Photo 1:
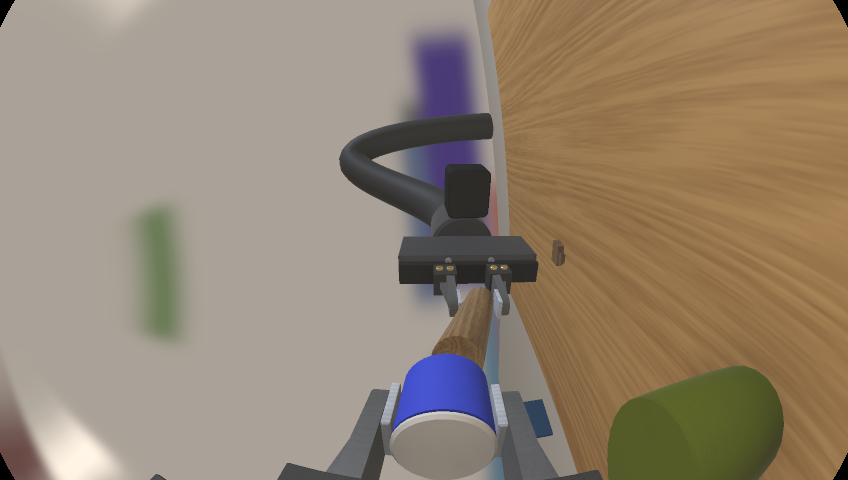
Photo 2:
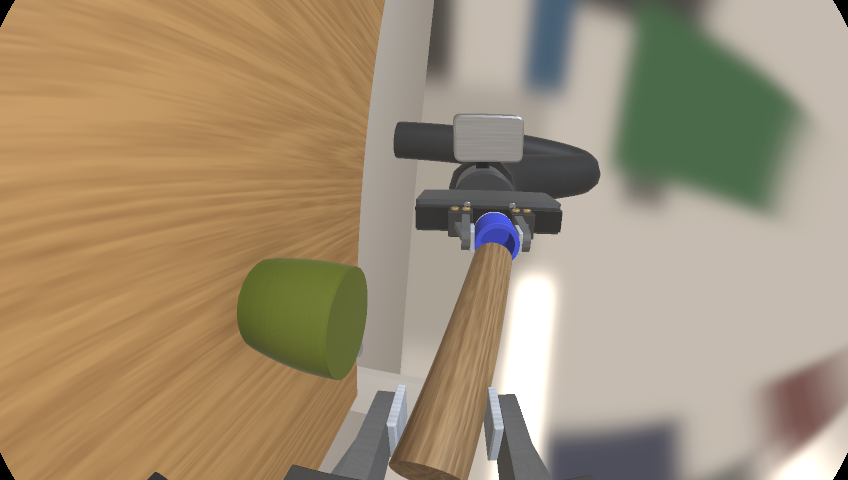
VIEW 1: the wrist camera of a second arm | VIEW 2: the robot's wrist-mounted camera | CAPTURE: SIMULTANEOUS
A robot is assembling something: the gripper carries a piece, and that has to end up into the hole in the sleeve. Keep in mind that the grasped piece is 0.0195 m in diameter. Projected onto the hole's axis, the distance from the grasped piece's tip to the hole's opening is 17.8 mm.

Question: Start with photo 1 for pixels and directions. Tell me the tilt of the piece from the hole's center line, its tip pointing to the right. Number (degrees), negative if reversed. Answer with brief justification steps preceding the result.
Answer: Tip at x=457, y=360
50 mm back along its center line: x=472, y=322
If it were straight, that would be at x=454, y=309
The difference has a component of 17.0 px to the right
At about 1.93 px/mm, that's 17.0 / 1.93 = 8.8 mm
Its tail end leans asin(8.8 / 50) = 10° that way, so its tip points to the left
Answer: -10
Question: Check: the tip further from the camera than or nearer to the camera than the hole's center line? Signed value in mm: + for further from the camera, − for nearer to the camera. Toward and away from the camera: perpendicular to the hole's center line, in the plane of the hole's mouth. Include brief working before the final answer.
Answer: Photo 1: tip at x=457, y=360, hole at x=445, y=387
Photo 2: tip at x=492, y=260, hole at x=497, y=245
Let g be the gap along the axis, d the offset away from photo 1's camera, and s the offset to the right in photo 1
s ≈ 3.9 mm
In photo 1 it looks 9.8 mm out along the axis: 0.61 g - 0.79 d + 0.03 s = 9.8
In photo 2 it looks 6.3 mm out along the axis: 0.35 g + 0.88 d - 0.32 s = 6.3
Solving: g = 17.8 mm, d = 1.5 mm
Answer: 1.5
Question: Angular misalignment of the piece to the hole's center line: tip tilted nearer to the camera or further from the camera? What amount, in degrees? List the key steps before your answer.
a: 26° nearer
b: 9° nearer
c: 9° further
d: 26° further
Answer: Tip at x=457, y=360
50 mm back along its center line: x=472, y=322
If it were straight, that would be at x=454, y=309
The difference has a component of 13.2 px further from the camera
At about 1.75 px/mm, that's 13.2 / 1.75 = 7.5 mm
Its tail end leans asin(7.5 / 50) = 9° that way, so its tip points nearer to the camera
Answer: b
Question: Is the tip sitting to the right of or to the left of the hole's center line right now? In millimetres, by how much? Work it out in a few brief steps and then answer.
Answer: Tip at x=457, y=360, hole at x=445, y=387
Gap along the axis ≈ 17.8 mm
Pushed straight in, it lands at x=458, y=390
Its miss has a component of 12.6 px to the right
Scale that way ≈ 3.26 px/mm
Offset = 12.6 / 3.26 = 3.9 mm
Answer: Right, 3.9 mm
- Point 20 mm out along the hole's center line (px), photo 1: x=446, y=354
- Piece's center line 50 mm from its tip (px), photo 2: x=474, y=330
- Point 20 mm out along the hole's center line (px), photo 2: x=501, y=259
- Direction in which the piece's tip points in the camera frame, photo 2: [0.32, -0.45, 0.84]
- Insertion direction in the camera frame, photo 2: [0.14, -0.32, 0.94]
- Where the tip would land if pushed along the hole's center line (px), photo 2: x=490, y=247
